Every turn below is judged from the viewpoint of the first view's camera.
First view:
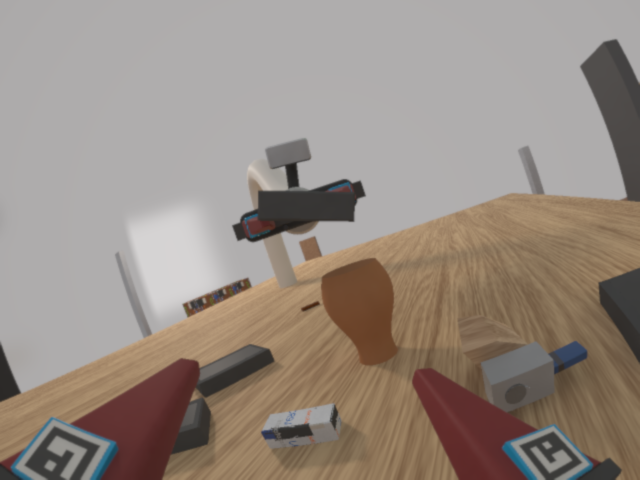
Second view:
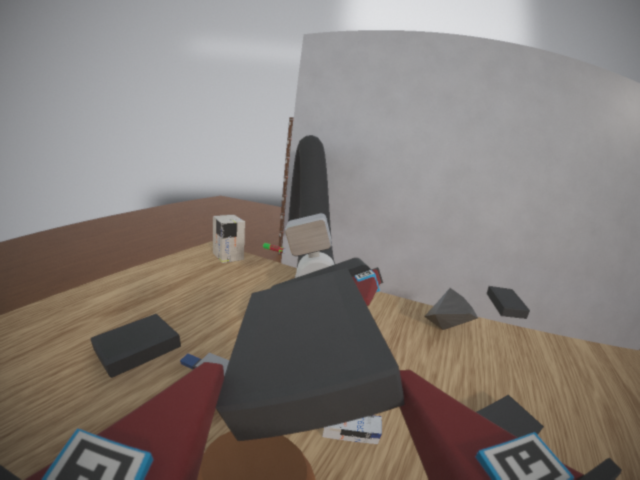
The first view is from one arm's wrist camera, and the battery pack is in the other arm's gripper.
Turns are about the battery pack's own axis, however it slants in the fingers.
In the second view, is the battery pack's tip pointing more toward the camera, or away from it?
Away
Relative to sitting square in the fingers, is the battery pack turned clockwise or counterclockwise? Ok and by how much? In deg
Clockwise, 20.1 degrees
